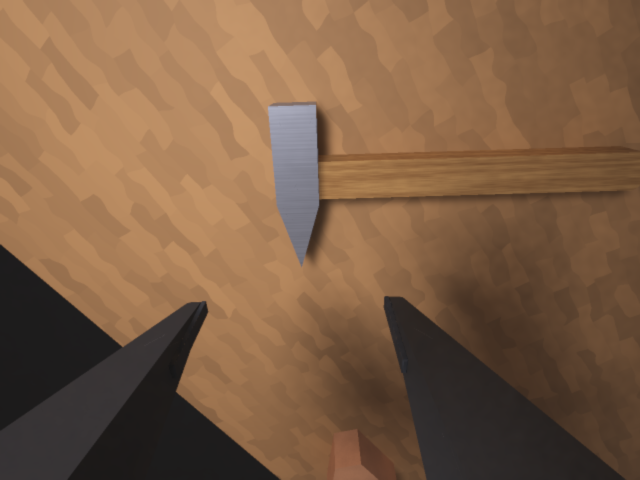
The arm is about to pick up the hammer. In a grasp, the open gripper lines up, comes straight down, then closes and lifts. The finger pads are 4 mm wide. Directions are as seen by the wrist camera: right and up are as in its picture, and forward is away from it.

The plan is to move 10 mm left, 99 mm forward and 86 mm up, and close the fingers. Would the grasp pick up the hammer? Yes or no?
Yes
